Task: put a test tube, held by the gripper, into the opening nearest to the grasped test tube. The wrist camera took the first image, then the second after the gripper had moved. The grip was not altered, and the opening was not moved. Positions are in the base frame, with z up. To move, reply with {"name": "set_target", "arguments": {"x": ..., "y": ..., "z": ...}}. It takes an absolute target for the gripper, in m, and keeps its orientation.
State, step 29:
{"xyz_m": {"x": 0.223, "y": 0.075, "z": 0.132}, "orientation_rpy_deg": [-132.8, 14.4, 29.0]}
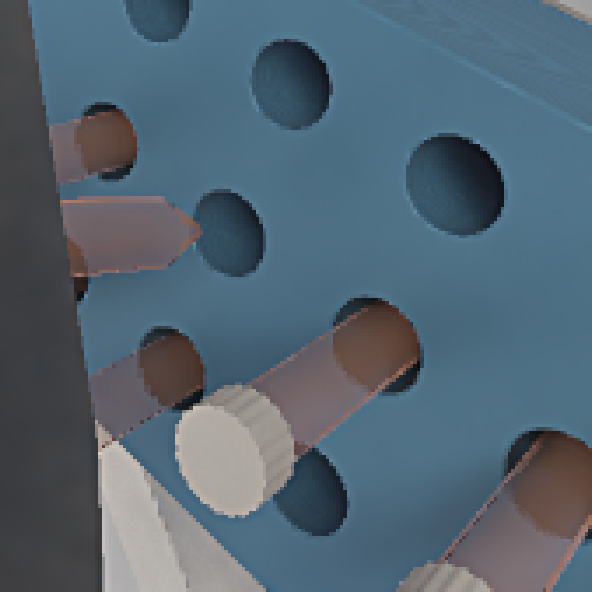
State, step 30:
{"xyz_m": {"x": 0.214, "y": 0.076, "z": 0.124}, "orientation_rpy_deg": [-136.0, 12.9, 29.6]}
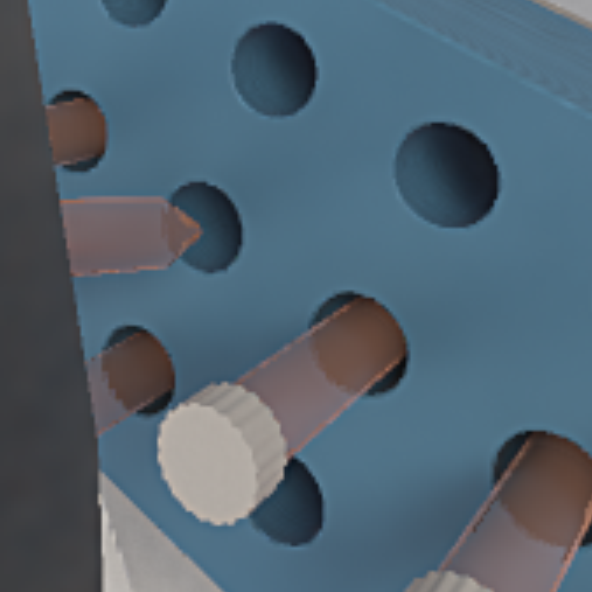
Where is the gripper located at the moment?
{"x": 0.214, "y": 0.076, "z": 0.124}
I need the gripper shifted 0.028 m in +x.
{"name": "set_target", "arguments": {"x": 0.242, "y": 0.076, "z": 0.124}}
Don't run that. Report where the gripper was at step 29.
{"x": 0.223, "y": 0.075, "z": 0.132}
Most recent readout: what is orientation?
[-136.0, 12.9, 29.6]
